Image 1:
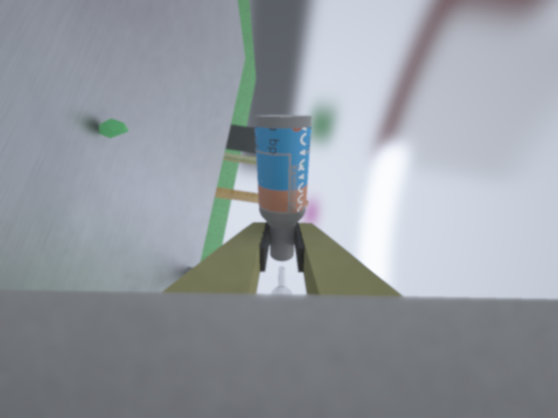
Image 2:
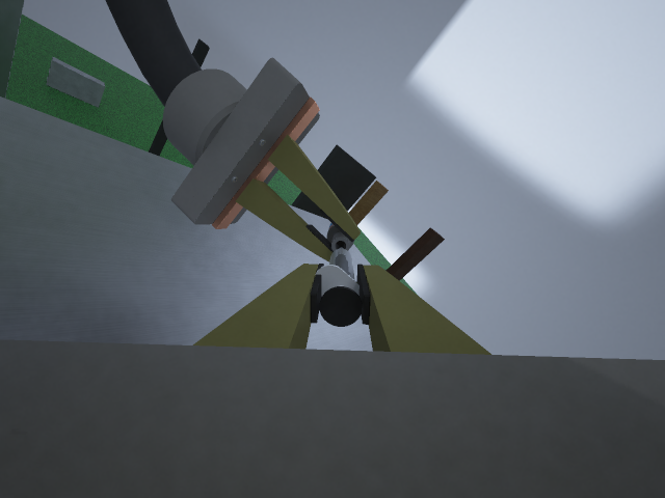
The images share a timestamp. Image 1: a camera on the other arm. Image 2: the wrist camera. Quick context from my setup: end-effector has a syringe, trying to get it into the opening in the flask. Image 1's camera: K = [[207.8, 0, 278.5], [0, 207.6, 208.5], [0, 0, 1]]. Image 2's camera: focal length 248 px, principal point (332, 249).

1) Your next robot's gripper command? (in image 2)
It's lined up and straight, so guide it straight in.
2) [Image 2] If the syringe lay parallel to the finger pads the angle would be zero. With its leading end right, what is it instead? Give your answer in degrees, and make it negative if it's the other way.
0
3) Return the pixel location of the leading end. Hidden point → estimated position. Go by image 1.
(281, 268)
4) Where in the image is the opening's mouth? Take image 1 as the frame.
(281, 254)
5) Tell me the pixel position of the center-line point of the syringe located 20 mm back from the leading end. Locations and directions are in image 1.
(281, 292)
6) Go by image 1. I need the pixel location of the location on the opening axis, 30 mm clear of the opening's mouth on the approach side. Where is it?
(281, 291)
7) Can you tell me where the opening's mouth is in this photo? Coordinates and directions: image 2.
(340, 246)
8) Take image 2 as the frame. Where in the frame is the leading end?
(341, 250)
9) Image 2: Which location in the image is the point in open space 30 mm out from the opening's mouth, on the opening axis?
(340, 257)
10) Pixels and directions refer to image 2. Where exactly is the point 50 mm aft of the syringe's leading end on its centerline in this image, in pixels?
(341, 275)
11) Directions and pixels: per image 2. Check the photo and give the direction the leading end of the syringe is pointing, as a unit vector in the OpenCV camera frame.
[0.04, -0.25, 0.97]
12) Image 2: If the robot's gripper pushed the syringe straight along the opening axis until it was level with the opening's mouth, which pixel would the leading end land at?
(341, 246)
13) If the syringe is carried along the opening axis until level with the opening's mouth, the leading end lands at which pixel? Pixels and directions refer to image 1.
(282, 253)
